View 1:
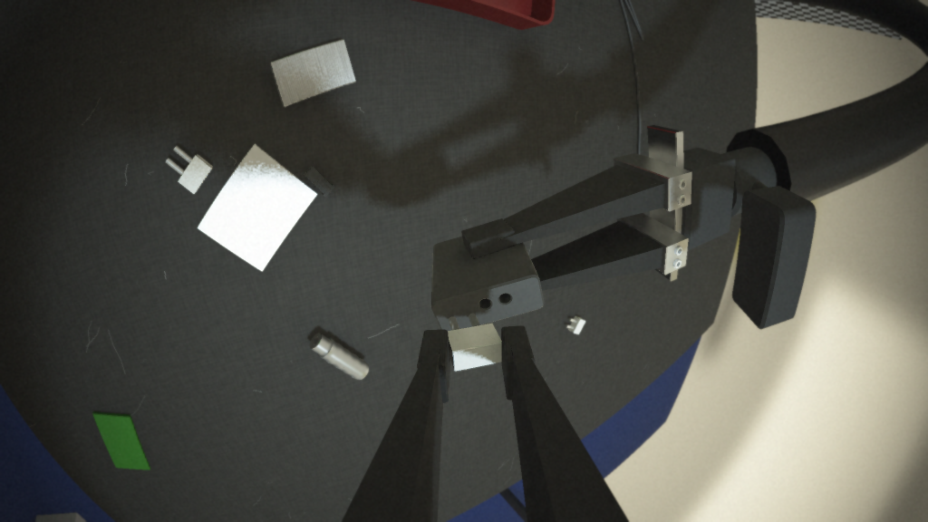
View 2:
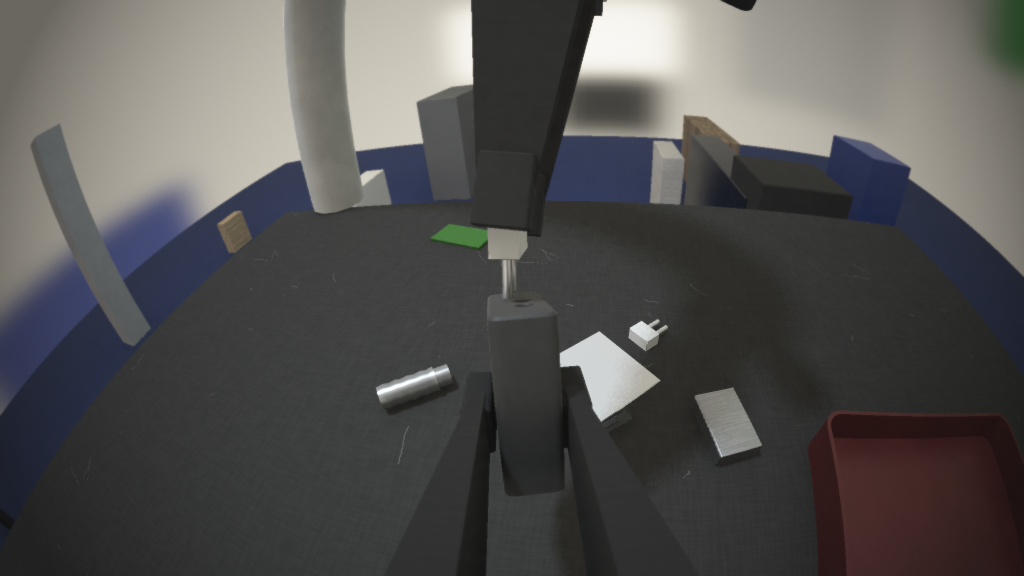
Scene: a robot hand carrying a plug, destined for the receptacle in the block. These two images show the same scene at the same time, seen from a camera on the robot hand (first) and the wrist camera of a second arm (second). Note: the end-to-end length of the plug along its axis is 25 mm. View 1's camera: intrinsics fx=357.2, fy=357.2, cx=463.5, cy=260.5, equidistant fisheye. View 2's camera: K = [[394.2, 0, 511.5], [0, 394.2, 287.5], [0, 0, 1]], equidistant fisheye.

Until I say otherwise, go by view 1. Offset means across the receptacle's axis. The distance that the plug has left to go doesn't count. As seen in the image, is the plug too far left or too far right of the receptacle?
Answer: Too far left

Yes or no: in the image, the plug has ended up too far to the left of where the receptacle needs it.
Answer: Yes

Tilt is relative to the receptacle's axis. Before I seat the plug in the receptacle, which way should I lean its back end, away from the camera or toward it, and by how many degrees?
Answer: Away from the camera, by 4 degrees.

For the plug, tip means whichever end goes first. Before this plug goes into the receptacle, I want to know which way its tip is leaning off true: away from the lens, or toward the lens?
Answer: Away from the lens

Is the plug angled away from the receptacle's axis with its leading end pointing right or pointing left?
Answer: left

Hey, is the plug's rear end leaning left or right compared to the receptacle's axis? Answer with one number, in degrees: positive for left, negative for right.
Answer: -10

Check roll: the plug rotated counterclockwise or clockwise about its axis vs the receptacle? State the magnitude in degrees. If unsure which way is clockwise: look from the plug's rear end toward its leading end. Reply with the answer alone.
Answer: clockwise, 14 degrees

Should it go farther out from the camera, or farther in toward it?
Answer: Farther in toward the camera, 4.8 mm.

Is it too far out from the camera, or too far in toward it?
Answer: Too far out from the camera, 4.8 mm.
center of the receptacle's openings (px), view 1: (495, 301)
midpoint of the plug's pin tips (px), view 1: (462, 318)
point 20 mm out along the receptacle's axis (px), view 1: (502, 335)
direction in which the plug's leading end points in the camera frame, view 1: [-0.22, -0.39, 0.89]
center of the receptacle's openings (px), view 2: (522, 302)
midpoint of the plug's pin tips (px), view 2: (510, 293)
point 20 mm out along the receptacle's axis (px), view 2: (517, 231)
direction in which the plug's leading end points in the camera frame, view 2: [0.02, 0.96, 0.29]
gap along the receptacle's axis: 1.1 mm
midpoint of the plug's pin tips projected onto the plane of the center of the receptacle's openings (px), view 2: (510, 297)
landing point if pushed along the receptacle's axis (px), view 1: (462, 316)

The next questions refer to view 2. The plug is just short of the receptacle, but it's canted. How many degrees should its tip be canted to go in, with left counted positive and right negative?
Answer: -3°

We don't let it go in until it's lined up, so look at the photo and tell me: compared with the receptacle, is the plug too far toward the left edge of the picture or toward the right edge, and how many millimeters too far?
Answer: Toward the left edge, 3.6 mm

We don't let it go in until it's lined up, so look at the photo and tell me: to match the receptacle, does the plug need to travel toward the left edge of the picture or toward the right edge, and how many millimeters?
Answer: Toward the right edge, 3.6 mm
